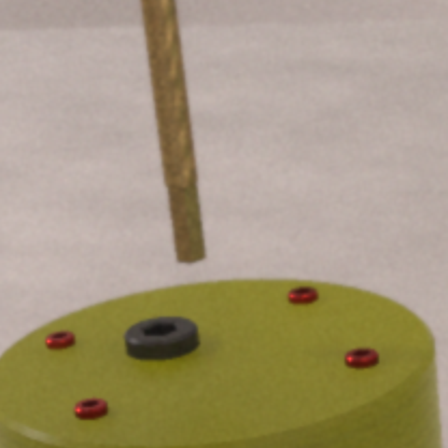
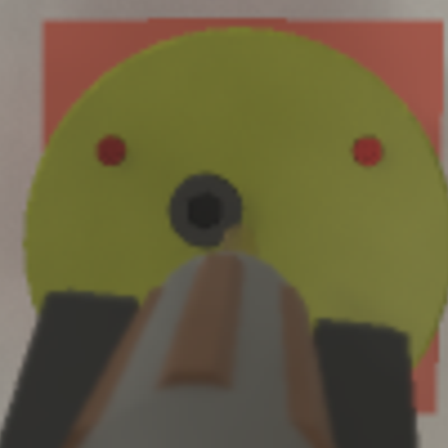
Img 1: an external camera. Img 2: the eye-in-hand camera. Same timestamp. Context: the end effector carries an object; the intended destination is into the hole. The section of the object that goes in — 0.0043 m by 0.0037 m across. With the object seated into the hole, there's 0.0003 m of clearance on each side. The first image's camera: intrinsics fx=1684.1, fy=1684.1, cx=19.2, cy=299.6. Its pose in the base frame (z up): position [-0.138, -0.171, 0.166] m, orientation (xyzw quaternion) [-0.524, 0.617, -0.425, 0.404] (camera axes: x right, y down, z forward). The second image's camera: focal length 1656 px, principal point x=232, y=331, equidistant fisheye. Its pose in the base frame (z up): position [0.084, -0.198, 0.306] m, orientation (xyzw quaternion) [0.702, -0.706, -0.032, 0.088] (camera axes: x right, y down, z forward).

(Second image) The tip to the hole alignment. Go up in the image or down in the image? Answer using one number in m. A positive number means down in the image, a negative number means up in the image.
-0.0025

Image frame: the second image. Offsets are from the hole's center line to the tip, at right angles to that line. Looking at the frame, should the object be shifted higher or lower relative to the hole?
Higher

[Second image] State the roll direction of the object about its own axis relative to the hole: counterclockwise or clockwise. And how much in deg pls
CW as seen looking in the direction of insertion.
Hard to tell from this view: somewhere between 14 degrees clockwise and 18 degrees counterclockwise. A closer look or another angle would help.

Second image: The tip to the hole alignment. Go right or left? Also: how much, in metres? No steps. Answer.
left, 0.0046 m

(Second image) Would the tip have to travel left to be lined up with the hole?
yes

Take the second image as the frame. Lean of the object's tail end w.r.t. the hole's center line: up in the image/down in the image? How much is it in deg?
up, 1 degree

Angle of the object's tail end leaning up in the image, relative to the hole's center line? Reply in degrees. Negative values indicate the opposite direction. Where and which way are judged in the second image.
1

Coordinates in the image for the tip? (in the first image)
x=191, y=259

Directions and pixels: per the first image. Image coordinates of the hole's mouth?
x=160, y=328

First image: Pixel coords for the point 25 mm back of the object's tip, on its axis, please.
x=166, y=64

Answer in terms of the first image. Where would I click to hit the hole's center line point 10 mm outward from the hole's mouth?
x=151, y=255

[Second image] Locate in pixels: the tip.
x=240, y=239

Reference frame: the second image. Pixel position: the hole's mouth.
x=205, y=211

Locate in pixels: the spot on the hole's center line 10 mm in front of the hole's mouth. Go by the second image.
x=202, y=219

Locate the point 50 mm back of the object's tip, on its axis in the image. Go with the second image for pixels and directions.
x=232, y=290

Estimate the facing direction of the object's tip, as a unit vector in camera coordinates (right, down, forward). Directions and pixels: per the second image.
[0.02, -0.15, 0.99]

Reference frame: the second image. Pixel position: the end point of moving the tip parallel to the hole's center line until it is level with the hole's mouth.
x=241, y=231

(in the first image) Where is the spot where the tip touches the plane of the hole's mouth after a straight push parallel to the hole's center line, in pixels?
x=199, y=328
